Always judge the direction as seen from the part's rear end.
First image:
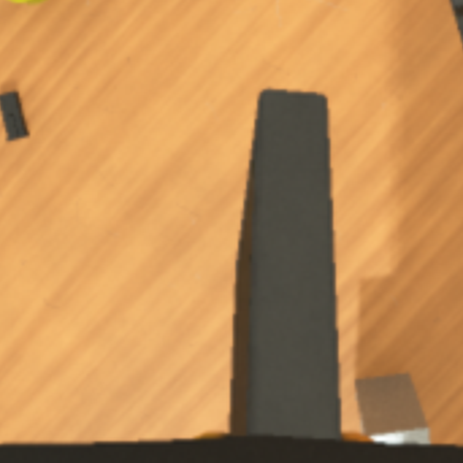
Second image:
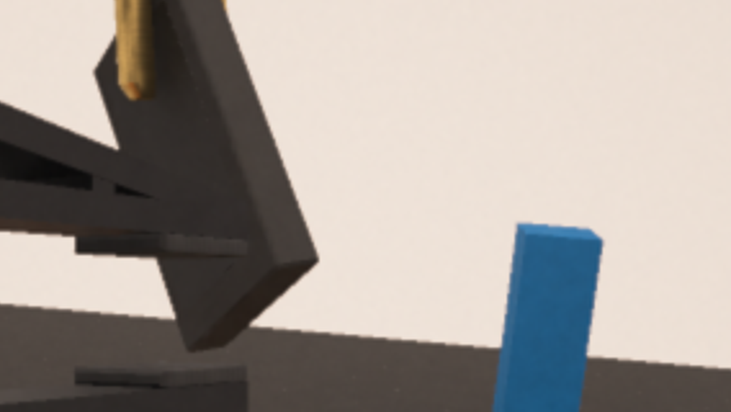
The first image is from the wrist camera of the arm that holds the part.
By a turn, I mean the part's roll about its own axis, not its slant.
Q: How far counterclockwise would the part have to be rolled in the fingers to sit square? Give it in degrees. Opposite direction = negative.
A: 7
